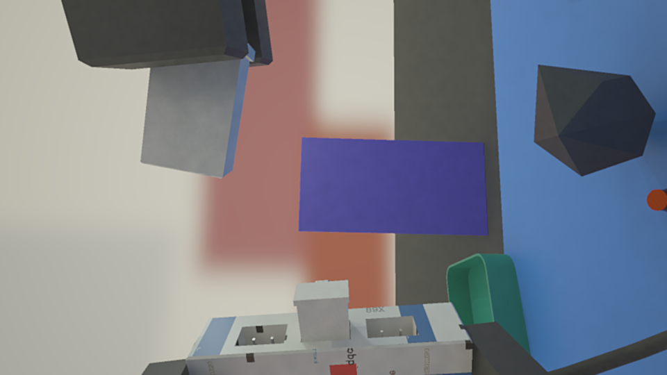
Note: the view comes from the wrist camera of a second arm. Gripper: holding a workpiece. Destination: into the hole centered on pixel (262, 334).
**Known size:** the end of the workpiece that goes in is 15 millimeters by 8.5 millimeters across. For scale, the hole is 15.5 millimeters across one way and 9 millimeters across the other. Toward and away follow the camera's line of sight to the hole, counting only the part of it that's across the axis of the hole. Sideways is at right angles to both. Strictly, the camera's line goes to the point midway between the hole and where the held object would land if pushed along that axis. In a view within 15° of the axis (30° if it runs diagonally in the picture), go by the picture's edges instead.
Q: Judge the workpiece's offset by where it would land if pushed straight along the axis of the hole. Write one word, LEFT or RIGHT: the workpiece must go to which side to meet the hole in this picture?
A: RIGHT

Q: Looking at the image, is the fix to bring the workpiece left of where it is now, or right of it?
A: The fix is to bring it right.

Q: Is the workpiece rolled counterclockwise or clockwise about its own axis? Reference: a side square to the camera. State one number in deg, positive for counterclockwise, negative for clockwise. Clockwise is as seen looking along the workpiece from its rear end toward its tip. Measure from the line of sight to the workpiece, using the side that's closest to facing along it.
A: -17.1

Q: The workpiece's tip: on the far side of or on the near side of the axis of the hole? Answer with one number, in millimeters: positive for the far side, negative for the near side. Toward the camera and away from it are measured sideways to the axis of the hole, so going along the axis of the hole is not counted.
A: -24

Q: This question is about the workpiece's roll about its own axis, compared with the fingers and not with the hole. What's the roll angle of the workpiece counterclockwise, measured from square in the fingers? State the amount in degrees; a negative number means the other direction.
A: 3.5

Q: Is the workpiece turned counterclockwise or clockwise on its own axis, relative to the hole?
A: counterclockwise

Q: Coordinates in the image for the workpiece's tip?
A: (189, 167)

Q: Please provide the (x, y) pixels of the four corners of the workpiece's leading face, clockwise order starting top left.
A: (140, 163), (159, 157), (232, 171), (222, 179)

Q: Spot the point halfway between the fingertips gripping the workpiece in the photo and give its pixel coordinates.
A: (201, 66)

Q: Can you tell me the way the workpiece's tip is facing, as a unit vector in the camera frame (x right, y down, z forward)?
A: [-0.21, 0.96, 0.19]

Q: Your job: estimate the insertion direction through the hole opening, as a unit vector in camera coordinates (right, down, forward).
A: [0.09, 0.95, 0.29]

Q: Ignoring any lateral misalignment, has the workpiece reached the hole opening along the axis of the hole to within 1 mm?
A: no

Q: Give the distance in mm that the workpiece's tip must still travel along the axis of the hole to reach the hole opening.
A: 62 mm

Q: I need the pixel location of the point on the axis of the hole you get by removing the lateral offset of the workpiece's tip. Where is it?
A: (228, 145)
